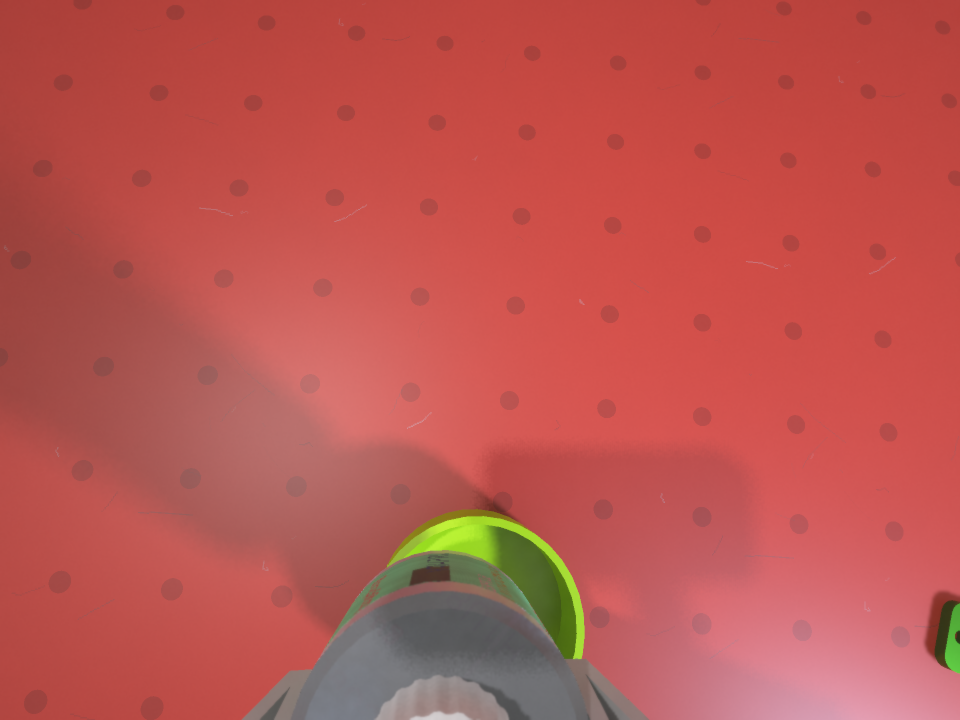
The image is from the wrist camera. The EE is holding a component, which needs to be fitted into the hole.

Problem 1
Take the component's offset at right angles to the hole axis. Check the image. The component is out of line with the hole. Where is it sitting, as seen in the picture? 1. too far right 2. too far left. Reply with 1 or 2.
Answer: 2
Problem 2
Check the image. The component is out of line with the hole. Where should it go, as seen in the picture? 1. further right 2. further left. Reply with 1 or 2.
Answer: 1
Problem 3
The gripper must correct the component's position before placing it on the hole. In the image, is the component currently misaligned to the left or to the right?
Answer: To the left
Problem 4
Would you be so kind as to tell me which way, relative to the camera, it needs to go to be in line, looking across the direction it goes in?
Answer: Away from the camera
